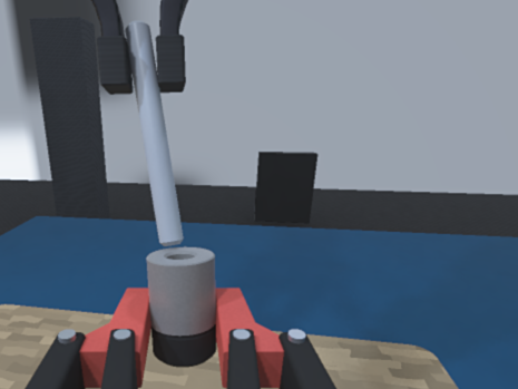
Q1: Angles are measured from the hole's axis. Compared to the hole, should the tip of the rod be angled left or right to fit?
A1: Left.

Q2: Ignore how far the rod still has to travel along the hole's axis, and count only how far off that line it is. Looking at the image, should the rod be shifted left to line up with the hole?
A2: No

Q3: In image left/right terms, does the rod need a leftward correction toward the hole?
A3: No

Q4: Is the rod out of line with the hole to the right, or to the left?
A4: left

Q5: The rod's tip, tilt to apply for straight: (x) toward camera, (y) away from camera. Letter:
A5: y

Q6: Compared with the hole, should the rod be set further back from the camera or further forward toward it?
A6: Further forward

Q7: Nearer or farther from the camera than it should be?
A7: farther
